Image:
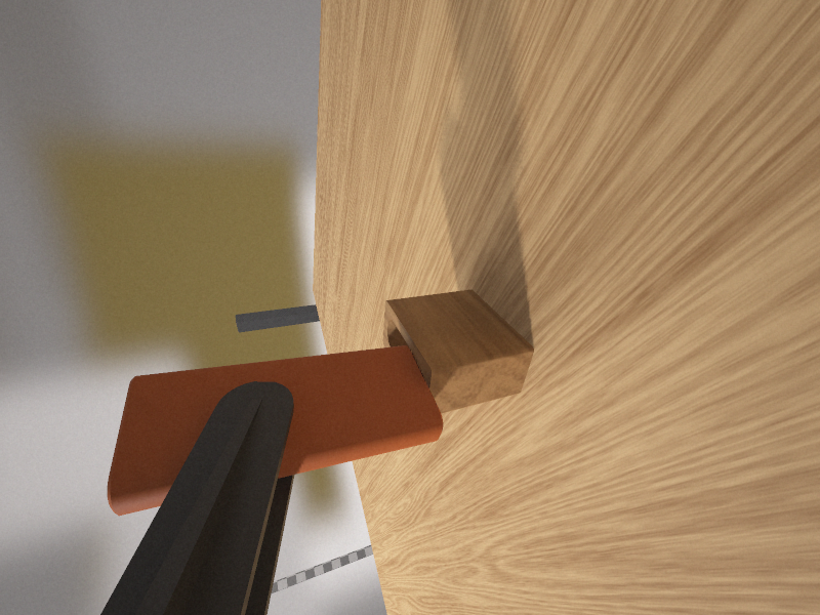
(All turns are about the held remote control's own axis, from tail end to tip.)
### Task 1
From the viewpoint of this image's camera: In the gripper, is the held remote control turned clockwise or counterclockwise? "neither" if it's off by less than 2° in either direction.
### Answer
clockwise
